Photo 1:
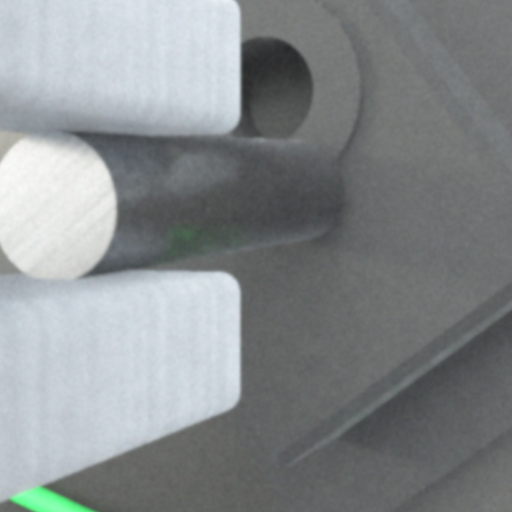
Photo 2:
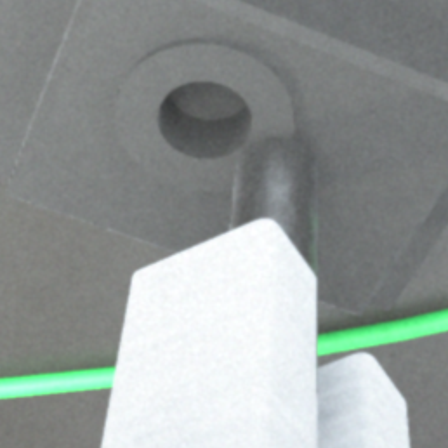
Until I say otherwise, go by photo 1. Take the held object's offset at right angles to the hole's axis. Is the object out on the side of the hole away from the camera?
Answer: No

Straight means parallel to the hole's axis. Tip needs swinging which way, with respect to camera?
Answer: Away from the camera.

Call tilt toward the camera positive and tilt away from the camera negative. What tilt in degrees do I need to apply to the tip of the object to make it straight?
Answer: -2°

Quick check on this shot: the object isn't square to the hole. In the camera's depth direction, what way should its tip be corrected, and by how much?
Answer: Away from the camera, 2°

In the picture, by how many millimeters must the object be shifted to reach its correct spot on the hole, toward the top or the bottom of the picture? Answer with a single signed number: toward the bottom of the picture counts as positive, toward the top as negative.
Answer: -10.9 mm

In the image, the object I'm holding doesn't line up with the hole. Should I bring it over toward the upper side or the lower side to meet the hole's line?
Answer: upper

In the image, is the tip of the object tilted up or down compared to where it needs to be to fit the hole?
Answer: up
